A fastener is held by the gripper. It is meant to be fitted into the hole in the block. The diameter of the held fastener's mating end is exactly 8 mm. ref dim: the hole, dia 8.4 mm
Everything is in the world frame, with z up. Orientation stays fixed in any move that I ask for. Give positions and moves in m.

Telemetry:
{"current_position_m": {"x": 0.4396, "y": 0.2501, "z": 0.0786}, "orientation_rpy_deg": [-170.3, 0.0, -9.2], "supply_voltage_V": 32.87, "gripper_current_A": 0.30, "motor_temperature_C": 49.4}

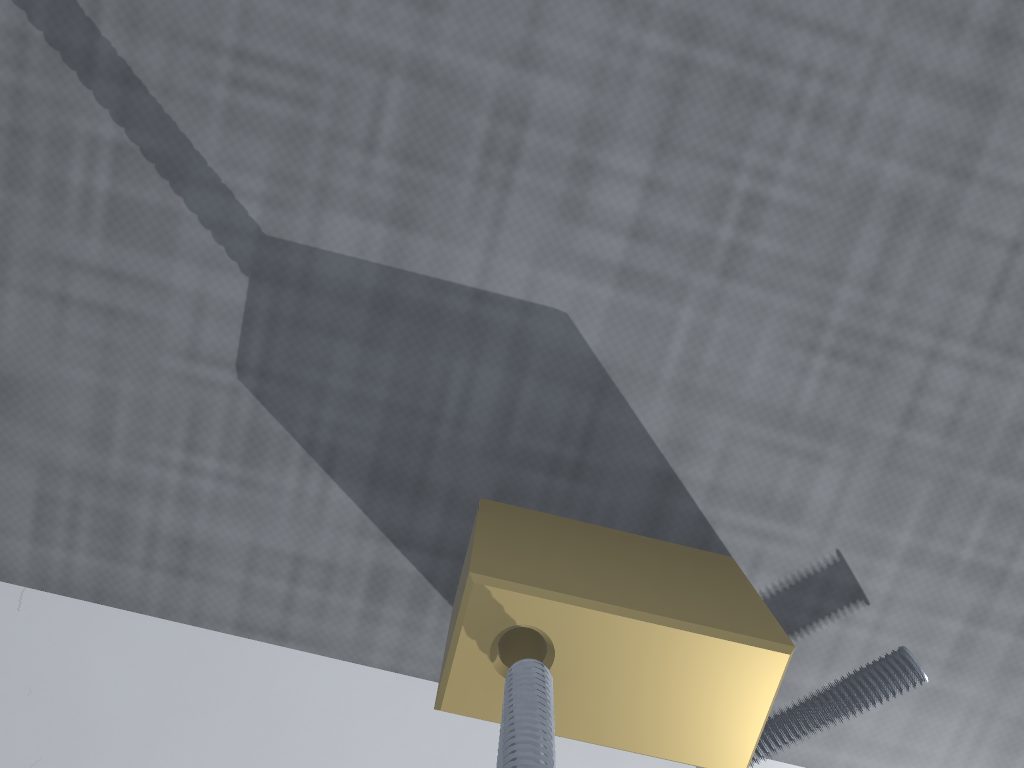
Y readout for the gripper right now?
0.2501 m
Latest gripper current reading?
0.30 A
